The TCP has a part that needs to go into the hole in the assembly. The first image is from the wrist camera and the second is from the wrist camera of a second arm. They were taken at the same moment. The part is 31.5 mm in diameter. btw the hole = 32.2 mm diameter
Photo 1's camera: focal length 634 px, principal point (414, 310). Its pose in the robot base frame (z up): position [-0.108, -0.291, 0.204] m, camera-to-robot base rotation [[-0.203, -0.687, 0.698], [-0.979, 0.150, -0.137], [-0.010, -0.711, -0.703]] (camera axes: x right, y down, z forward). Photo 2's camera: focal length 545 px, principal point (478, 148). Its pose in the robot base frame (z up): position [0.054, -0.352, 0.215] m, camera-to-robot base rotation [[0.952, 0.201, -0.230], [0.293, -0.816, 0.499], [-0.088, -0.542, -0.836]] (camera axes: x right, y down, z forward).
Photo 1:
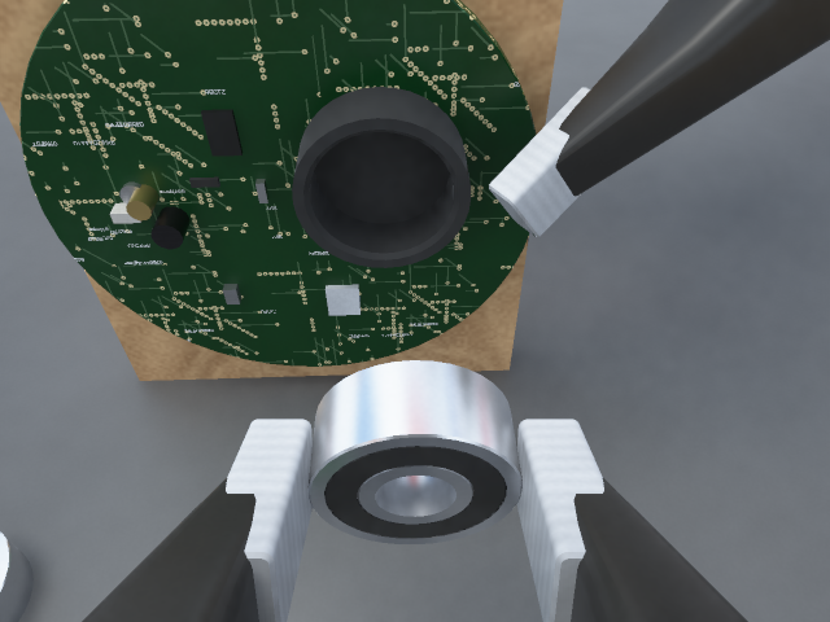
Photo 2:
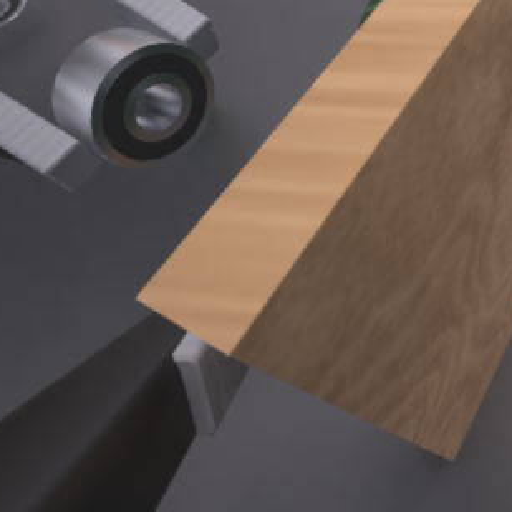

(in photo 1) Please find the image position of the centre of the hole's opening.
(382, 200)
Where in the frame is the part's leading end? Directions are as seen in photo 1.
(413, 424)
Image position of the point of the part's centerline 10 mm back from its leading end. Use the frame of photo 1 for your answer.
(415, 479)
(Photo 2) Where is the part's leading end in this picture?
(159, 107)
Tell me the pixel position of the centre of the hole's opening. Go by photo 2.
(366, 166)
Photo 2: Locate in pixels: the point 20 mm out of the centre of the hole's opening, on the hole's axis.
(289, 133)
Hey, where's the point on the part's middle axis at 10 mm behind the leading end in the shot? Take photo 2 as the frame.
(130, 94)
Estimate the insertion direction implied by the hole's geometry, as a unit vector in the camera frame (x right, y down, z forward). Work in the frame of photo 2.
[0.89, 0.34, -0.31]
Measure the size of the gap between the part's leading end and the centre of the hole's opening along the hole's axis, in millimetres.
57.3 mm
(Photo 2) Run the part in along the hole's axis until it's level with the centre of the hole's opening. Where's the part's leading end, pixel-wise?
(357, 196)
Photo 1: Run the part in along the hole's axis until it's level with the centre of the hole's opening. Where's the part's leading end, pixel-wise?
(406, 214)
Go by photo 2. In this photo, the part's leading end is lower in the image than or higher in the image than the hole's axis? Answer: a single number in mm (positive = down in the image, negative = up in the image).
6.3
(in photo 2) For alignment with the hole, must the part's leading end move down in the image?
no
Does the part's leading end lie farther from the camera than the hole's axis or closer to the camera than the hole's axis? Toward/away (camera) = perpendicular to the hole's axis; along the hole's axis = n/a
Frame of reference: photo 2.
farther
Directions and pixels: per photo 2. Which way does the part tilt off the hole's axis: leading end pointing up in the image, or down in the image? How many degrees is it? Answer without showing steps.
0°
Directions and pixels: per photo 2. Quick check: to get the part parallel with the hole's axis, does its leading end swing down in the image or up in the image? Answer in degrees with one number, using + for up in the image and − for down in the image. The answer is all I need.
0
